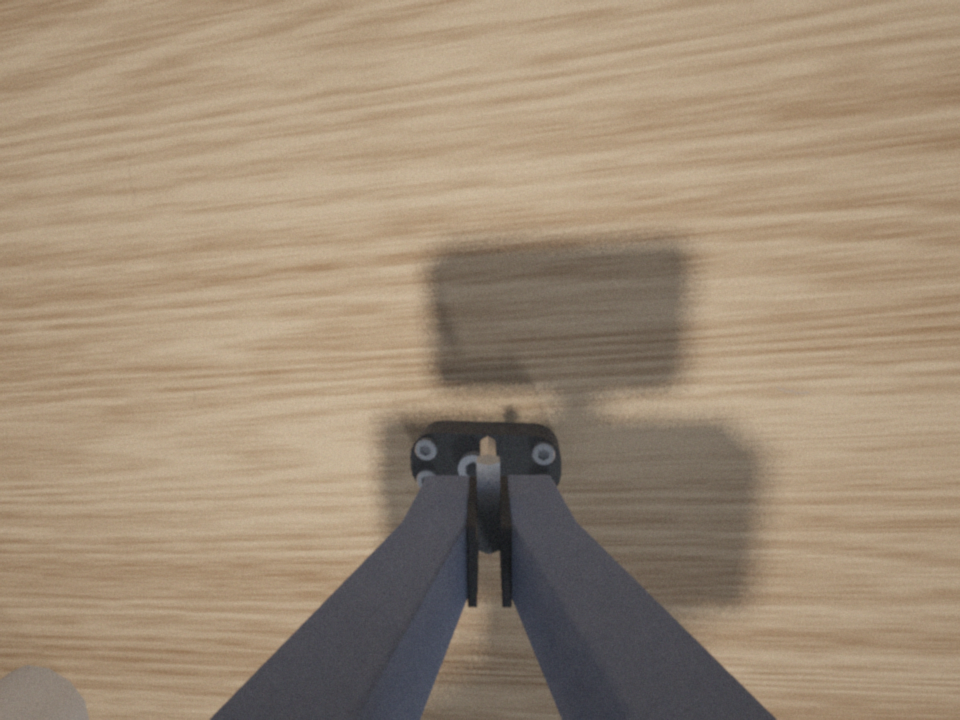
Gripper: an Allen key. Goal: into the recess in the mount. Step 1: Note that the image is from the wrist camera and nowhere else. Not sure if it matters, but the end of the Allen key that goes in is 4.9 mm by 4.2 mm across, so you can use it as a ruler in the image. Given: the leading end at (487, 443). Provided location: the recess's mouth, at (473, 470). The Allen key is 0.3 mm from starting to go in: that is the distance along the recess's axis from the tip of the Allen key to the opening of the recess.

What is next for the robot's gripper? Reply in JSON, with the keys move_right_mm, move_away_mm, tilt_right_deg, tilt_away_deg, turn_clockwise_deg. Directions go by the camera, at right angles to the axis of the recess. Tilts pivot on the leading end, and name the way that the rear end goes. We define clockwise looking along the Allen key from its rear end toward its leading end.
{"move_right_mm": -2.1, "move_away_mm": 9.7, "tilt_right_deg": -6, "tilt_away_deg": 1, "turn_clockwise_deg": 0}
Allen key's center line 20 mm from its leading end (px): (488, 475)
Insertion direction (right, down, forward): [0.12, -0.20, 0.97]
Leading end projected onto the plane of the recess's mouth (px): (488, 443)
